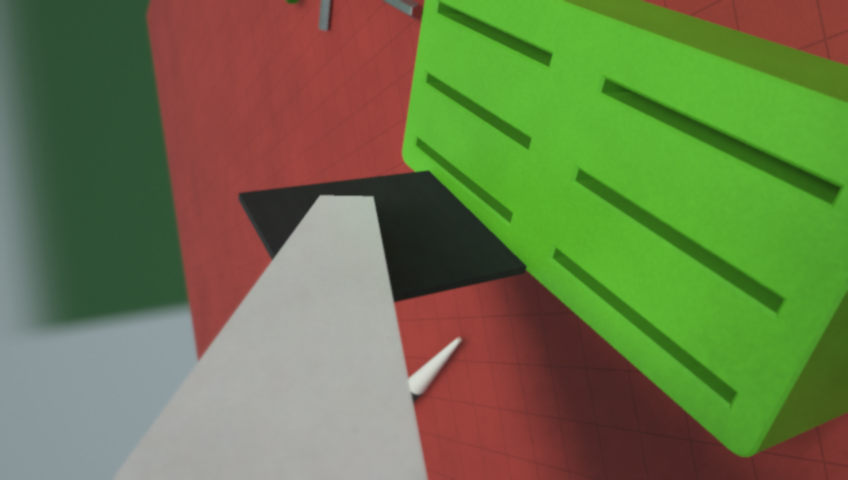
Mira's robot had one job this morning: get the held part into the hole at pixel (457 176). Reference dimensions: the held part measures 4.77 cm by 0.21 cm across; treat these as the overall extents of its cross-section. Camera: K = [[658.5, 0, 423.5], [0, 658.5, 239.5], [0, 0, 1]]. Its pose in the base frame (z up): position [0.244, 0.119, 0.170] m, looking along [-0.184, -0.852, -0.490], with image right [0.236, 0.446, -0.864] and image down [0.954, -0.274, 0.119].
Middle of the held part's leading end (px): (472, 216)
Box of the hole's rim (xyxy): [413, 136, 510, 223]
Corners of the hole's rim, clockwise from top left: (415, 136), (510, 213), (508, 223), (413, 145)
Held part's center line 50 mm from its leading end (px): (285, 247)
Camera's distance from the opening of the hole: 17.6 cm
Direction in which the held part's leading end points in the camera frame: [0.87, -0.15, 0.47]
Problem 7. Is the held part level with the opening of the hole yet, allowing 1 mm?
Yes
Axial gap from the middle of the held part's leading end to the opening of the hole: 0.3 mm
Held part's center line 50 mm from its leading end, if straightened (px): (286, 239)
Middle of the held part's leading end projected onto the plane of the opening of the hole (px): (473, 216)
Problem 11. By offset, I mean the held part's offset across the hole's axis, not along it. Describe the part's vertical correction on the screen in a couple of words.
Move it up
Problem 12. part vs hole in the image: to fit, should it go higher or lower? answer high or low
high
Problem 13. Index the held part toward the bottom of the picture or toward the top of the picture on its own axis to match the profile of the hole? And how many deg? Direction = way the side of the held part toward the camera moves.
Up, 3 deg
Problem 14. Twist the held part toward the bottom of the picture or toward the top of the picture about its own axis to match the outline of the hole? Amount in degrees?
Up, 3 deg
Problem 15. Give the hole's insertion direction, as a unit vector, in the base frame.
[0.00, 0.00, -1.00]
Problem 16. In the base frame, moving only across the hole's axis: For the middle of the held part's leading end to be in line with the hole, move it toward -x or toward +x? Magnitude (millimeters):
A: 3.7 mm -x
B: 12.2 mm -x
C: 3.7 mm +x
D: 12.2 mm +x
B
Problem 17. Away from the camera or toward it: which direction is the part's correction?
Away from the camera.
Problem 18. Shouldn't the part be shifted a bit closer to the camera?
No
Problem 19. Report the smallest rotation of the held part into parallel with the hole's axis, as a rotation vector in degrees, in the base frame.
[-2, -2, 0]
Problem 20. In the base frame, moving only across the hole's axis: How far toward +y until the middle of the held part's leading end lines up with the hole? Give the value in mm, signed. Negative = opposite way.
-2.6
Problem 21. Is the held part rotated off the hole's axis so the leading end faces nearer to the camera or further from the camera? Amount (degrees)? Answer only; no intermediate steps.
Nearer, 1 deg
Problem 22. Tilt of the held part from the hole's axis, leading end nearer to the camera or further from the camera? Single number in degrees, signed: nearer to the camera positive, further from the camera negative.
1
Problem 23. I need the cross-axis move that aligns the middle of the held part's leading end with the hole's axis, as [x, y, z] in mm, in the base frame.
[-12.2, -2.6, 0.0]
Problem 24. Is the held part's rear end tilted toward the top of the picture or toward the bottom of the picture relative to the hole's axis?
Down
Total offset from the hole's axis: 12.5 mm
